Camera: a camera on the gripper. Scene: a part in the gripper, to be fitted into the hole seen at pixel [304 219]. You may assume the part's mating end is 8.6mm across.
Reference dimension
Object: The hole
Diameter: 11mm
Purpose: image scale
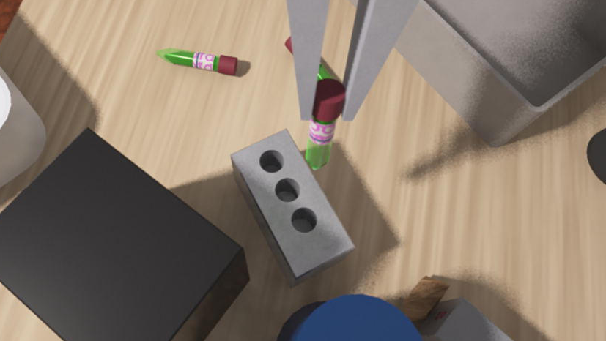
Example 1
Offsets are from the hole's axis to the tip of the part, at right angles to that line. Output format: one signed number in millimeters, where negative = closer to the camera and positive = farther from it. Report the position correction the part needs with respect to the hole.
-14.7

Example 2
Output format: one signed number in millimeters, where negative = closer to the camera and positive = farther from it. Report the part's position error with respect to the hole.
14.7

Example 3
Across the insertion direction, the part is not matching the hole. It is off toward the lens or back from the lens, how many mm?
Back from the lens, 14.7 mm.

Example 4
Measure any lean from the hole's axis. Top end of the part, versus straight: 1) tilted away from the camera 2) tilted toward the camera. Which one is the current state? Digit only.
1

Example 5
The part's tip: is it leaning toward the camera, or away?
toward

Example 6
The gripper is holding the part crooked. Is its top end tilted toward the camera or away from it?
away

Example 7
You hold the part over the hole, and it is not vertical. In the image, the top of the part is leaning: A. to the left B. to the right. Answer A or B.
A
